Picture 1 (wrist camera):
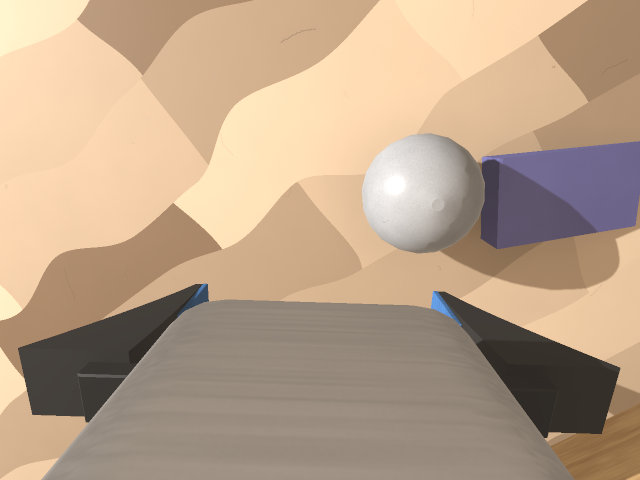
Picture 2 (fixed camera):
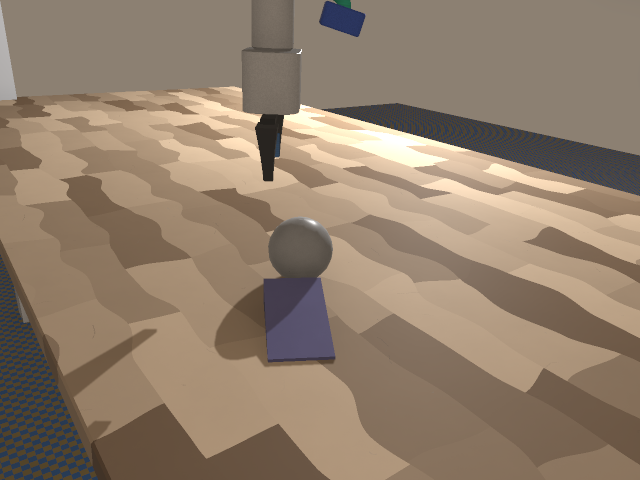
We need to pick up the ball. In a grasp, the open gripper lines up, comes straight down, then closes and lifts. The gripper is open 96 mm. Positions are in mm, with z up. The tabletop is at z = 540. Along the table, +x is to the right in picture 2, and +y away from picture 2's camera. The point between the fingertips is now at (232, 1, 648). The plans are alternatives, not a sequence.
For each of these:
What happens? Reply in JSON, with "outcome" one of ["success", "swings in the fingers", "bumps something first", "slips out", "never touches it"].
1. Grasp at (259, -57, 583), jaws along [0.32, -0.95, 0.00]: {"outcome": "success"}
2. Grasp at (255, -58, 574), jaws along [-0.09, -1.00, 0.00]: {"outcome": "success"}
